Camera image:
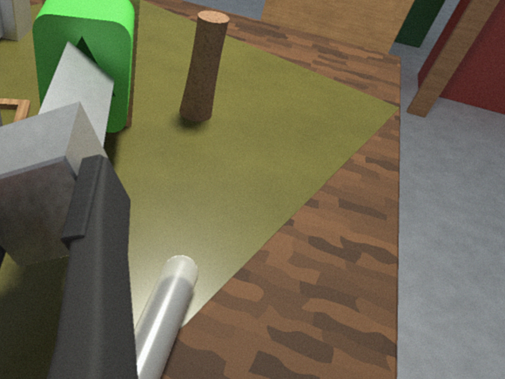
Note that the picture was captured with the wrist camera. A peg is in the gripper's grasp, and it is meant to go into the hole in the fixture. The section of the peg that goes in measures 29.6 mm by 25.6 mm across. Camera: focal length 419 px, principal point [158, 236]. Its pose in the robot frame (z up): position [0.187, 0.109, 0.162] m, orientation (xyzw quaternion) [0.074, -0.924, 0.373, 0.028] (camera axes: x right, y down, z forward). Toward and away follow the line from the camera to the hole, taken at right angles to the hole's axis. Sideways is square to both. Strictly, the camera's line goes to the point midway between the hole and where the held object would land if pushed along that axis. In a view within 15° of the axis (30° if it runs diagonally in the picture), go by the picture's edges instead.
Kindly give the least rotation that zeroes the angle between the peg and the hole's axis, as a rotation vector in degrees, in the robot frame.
[-2, 0, 0]

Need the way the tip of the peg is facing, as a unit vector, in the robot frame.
[0.12, -0.99, -0.03]

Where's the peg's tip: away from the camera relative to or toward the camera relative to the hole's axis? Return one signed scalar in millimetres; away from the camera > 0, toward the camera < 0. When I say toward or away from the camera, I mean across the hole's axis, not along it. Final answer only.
-3.2

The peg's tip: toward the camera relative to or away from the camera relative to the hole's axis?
Toward

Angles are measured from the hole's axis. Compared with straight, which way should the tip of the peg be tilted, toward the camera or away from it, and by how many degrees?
Toward the camera, 2°

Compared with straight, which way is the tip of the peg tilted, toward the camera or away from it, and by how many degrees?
Away from the camera, 2°

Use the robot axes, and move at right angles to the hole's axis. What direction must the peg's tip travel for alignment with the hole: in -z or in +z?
-z

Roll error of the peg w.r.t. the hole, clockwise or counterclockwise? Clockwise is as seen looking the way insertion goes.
Counterclockwise
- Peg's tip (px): [82, 72]
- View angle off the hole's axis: 27°
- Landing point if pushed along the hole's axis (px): [83, 69]
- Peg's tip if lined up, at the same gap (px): [82, 78]
